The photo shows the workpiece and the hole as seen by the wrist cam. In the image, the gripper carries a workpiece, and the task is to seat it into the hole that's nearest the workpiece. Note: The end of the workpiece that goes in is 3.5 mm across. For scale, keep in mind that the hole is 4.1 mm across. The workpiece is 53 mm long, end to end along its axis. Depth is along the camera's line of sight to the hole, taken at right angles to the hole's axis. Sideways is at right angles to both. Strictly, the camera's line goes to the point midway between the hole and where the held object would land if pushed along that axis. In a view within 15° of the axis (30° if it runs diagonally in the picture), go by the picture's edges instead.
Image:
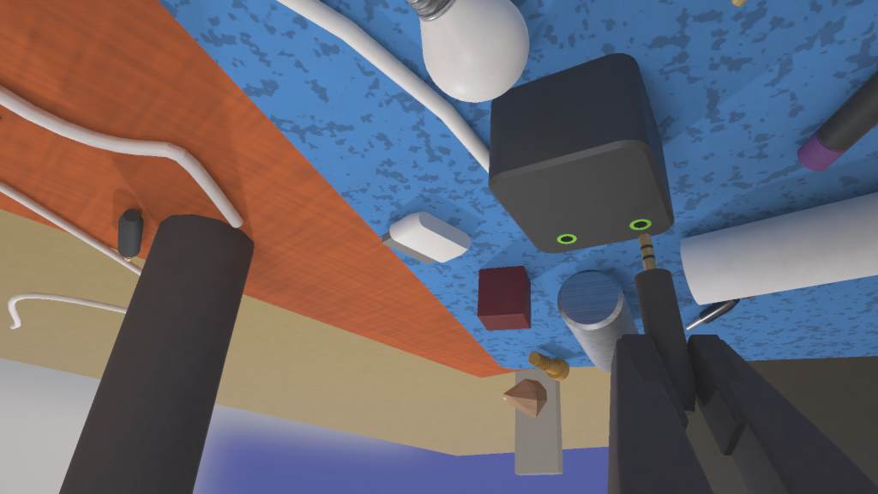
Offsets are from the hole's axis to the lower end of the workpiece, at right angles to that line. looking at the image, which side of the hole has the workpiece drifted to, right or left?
right
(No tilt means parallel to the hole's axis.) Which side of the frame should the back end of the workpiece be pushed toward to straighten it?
Left
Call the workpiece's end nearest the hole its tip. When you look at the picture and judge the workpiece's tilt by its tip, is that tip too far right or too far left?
The tip is too far left.
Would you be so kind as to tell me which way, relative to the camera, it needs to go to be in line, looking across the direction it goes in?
Away from the camera
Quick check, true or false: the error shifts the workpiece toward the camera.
True
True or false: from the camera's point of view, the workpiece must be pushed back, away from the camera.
True
